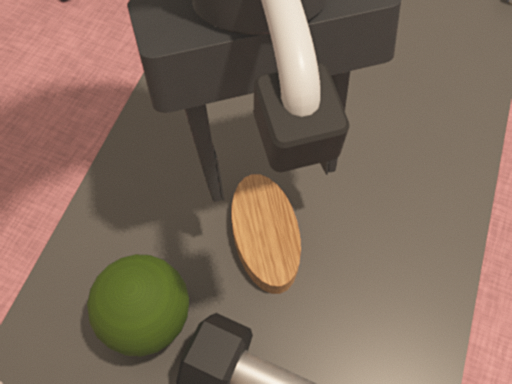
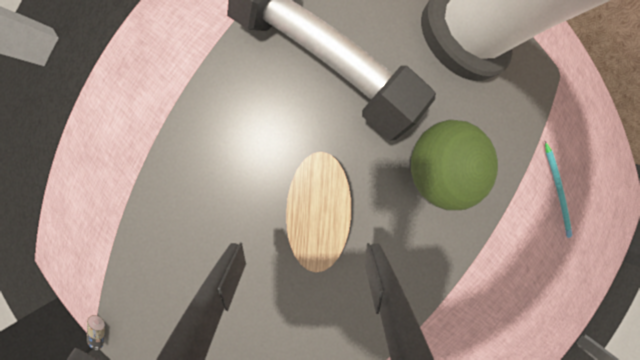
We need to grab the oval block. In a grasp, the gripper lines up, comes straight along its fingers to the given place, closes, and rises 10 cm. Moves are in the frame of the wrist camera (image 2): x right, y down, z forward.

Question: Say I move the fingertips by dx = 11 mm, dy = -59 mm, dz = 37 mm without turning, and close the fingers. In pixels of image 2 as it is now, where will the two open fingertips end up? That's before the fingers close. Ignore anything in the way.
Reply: [274, 153] and [372, 152]

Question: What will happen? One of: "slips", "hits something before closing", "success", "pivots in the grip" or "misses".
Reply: slips
